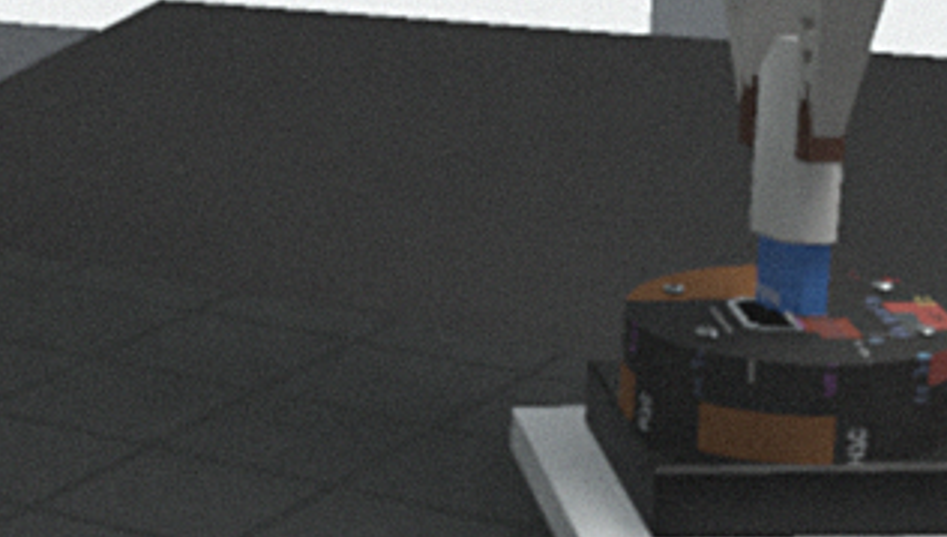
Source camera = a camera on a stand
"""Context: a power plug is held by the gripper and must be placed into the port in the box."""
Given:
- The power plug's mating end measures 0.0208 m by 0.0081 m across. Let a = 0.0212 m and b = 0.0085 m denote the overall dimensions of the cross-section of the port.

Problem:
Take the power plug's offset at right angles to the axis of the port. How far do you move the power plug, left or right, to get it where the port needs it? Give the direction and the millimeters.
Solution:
5 mm left

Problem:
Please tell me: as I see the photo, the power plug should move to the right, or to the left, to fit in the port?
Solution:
To the left

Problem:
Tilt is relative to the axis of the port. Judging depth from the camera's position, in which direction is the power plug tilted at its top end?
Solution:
Away from the camera's position

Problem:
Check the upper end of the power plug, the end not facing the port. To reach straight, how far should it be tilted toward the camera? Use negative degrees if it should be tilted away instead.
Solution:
9°

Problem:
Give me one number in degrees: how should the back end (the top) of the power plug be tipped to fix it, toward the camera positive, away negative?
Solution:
+9°

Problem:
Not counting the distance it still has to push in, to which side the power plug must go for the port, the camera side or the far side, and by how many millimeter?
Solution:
To the far side, 8 mm.

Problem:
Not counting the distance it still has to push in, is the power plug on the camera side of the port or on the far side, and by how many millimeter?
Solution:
On the camera side, 8 mm.

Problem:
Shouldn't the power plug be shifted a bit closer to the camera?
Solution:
No
